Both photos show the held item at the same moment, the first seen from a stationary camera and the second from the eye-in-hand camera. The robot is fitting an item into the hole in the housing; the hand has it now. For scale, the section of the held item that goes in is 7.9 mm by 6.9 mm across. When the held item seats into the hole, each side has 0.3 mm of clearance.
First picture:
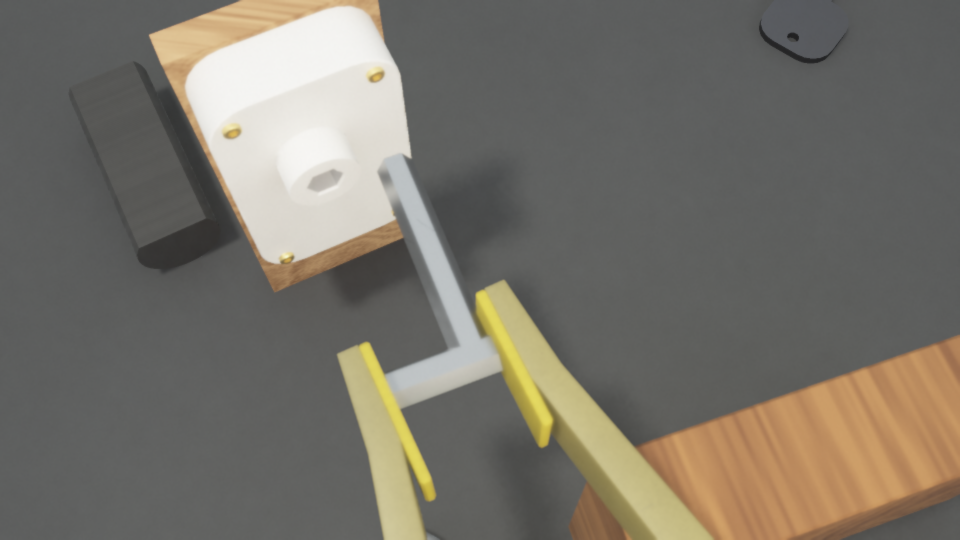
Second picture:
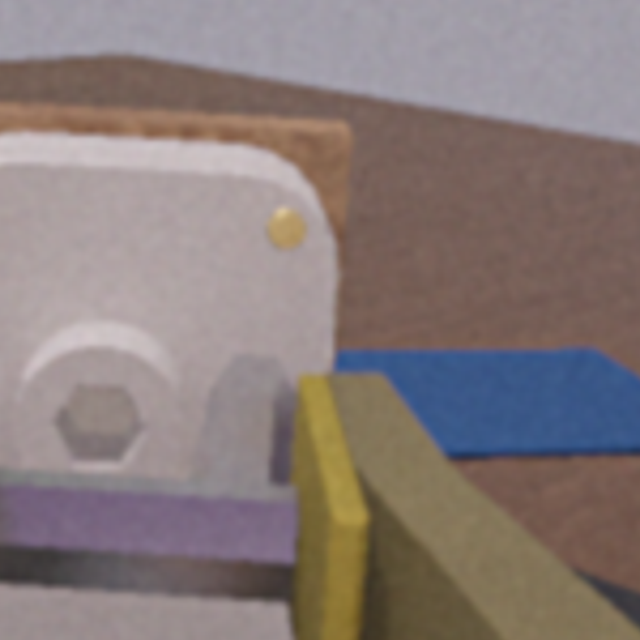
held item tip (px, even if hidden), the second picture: (253, 390)
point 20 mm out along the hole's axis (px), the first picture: (361, 258)
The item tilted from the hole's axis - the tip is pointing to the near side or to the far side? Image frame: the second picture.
far side
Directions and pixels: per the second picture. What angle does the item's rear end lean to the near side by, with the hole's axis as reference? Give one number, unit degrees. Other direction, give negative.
5.4
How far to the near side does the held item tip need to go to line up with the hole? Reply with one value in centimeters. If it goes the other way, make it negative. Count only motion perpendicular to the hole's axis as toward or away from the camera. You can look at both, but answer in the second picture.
-0.52
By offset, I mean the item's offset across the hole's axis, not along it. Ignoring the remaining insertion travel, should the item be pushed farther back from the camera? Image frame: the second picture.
Yes.
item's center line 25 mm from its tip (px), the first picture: (433, 259)
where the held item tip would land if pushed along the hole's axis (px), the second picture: (250, 373)
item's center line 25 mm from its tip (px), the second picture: (245, 456)
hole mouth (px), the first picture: (325, 182)
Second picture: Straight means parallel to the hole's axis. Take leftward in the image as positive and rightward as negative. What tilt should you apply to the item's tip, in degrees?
4.1°
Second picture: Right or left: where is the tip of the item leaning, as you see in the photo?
right
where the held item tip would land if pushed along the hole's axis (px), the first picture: (383, 142)
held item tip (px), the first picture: (393, 163)
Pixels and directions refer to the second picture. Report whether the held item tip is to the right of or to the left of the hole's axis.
right
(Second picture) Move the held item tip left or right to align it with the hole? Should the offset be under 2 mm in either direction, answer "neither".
left
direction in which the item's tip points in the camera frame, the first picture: [-0.36, -0.81, 0.46]
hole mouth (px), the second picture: (99, 427)
